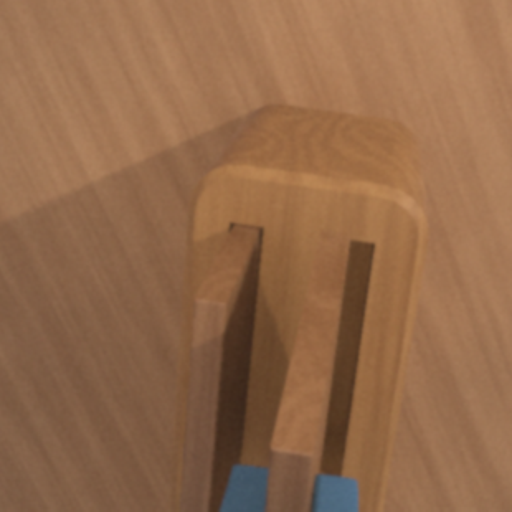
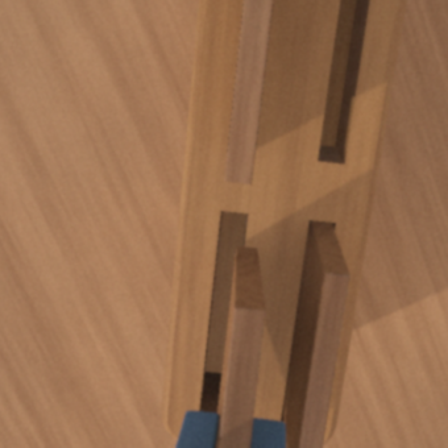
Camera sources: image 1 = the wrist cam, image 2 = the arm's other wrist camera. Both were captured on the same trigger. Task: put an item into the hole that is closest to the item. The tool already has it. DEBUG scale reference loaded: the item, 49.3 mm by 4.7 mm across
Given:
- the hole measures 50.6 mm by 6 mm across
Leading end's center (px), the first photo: [322, 347]
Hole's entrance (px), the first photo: [340, 367]
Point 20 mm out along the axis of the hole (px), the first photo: [329, 445]
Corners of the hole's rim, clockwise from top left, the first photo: [340, 238], [375, 243], [340, 483], [309, 478]
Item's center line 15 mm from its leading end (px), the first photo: [309, 418]
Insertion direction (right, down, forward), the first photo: [0.07, -0.27, 0.96]
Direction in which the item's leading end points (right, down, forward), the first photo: [0.10, -0.43, 0.90]
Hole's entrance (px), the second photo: [222, 317]
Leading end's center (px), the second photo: [234, 357]
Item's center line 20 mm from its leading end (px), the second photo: [233, 402]
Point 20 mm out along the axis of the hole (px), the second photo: [216, 372]
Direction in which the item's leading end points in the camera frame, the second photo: [-0.06, -0.03, 1.00]
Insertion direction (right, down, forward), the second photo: [-0.03, -0.21, 0.98]
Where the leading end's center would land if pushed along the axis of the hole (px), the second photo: [235, 345]
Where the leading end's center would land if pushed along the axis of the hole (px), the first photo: [325, 332]
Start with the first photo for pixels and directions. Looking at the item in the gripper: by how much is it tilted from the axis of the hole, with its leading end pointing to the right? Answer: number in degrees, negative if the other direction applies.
0
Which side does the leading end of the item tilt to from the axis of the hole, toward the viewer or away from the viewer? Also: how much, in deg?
10° toward
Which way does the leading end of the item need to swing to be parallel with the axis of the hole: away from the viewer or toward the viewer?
Away
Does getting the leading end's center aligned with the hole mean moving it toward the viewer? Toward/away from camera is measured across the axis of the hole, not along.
No
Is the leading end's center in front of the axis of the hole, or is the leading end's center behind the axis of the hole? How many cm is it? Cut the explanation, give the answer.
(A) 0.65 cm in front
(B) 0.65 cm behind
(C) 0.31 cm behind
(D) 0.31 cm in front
A
